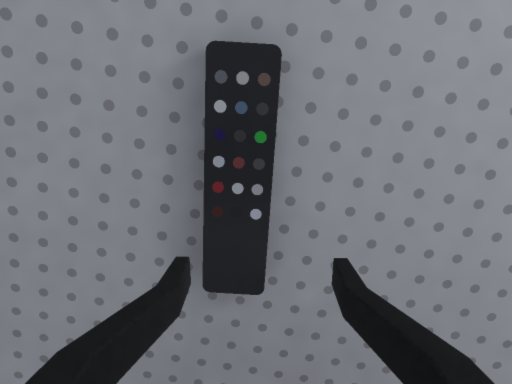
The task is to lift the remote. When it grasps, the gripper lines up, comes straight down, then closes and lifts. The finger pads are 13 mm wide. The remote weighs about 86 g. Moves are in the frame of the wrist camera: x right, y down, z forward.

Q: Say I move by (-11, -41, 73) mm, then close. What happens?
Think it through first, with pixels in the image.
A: Open fingertips: (195, 178) and (289, 178)
Their height above the table: 9 mm
Way in: clear.
The fingers overlap it by 8 mm from their tips.
Width at the pads: 41 mm
Once gripped, the pads press on it head-on.
Weight: about 86 g
Center of mass: (238, 178), 1 mm horizontally from the middle of where it's gripped
The pads can hold that.
Answer: It's held firmly, and lifts cleanly.

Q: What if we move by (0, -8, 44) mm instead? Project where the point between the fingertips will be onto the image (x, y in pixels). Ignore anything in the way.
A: (259, 238)

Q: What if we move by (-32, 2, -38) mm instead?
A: (157, 304)
